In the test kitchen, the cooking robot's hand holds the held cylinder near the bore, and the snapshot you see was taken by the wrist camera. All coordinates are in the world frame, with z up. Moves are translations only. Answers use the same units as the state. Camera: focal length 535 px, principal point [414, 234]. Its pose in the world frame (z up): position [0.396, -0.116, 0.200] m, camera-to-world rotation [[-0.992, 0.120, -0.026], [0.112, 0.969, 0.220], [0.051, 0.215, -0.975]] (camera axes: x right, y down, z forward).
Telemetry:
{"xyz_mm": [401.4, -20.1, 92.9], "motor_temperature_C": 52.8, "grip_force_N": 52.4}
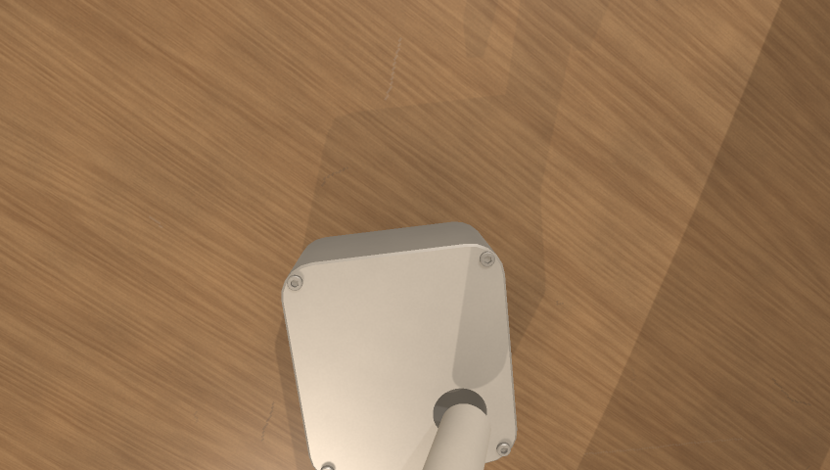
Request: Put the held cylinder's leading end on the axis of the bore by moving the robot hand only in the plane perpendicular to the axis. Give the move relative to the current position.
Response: [0.5, 2.4, 0.0]
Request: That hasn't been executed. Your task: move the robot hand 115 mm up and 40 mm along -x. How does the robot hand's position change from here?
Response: [-40.0, 0.0, 115.0]
